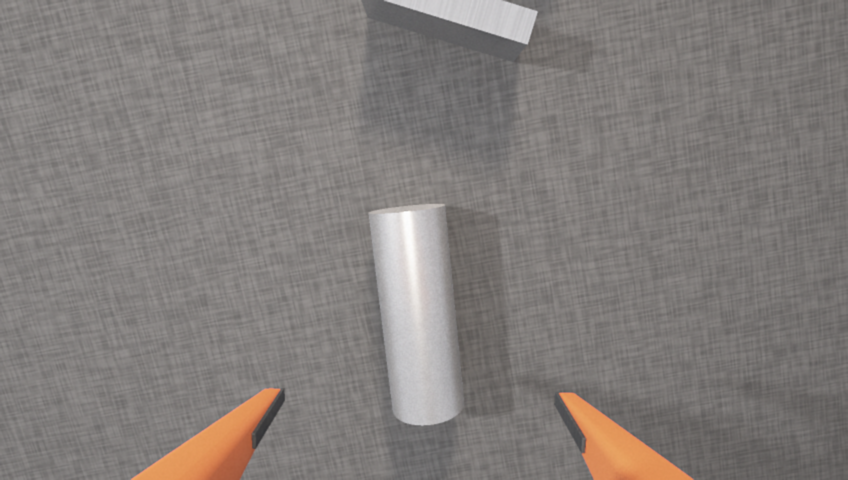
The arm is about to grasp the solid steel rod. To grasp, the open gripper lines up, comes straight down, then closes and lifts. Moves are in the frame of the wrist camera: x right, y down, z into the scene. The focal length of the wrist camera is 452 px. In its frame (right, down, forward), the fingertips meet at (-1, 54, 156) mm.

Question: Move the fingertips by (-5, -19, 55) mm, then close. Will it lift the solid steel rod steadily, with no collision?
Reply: No.

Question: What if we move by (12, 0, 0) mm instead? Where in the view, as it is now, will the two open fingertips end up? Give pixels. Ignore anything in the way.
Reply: (318, 394) and (587, 398)

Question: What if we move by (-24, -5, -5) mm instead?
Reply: (206, 383) and (485, 387)
